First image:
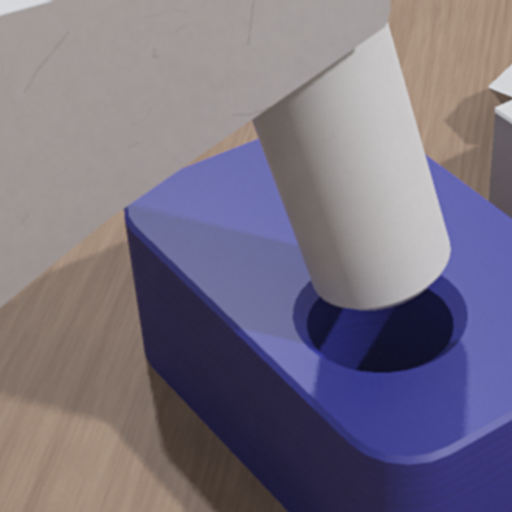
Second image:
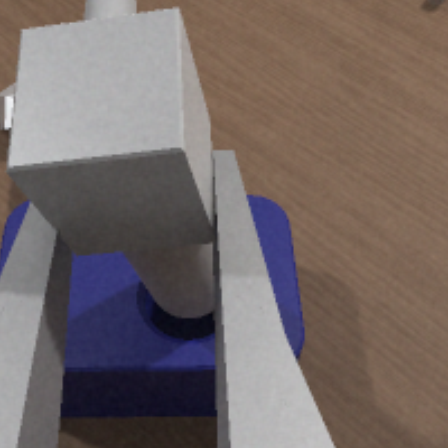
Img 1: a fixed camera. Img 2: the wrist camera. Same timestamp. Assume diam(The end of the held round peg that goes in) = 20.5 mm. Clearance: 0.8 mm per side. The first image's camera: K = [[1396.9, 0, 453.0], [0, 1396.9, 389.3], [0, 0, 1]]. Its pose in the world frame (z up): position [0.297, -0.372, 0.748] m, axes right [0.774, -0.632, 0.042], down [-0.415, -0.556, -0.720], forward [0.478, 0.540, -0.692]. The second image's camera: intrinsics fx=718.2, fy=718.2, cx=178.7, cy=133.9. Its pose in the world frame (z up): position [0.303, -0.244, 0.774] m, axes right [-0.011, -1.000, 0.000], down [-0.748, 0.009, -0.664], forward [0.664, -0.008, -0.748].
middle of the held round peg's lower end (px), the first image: (384, 272)
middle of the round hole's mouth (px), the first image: (380, 312)
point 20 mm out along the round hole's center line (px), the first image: (381, 203)
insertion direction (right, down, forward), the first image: [-0.04, 0.72, 0.69]
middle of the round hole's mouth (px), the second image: (188, 295)
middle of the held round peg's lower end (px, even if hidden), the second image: (191, 278)
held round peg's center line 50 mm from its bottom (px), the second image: (147, 189)
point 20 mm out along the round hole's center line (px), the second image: (189, 252)
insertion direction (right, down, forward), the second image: [0.00, 0.66, 0.75]
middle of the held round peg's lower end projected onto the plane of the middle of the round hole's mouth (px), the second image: (191, 295)
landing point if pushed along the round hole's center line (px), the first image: (383, 315)

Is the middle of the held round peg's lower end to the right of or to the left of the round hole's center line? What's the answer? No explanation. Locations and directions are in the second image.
right

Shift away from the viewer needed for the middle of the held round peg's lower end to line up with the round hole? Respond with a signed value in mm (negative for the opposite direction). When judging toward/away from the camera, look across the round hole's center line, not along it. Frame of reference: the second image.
0.0

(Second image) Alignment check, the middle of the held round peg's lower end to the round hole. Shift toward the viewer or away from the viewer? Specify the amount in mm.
0.0 mm

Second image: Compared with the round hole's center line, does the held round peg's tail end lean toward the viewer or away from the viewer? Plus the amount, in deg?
toward, 11 deg

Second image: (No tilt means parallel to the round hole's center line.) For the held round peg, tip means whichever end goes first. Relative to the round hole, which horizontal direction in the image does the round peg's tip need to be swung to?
Left

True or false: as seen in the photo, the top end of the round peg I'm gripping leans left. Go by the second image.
True

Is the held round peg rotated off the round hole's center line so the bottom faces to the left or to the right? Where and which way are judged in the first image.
right

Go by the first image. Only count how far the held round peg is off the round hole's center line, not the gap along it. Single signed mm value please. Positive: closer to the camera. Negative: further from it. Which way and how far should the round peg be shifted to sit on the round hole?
-0.6
